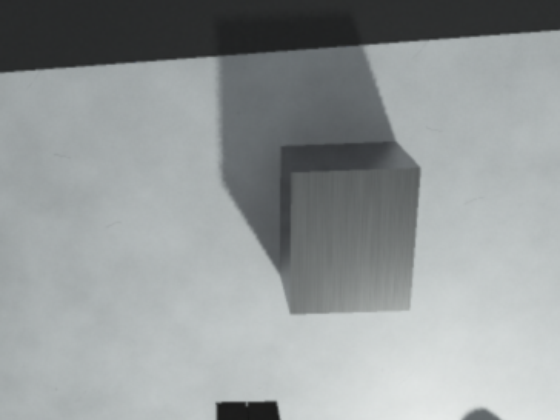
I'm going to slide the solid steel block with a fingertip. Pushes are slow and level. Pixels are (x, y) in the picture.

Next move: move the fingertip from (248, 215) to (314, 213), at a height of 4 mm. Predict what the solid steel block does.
It slides along with almost no turn.
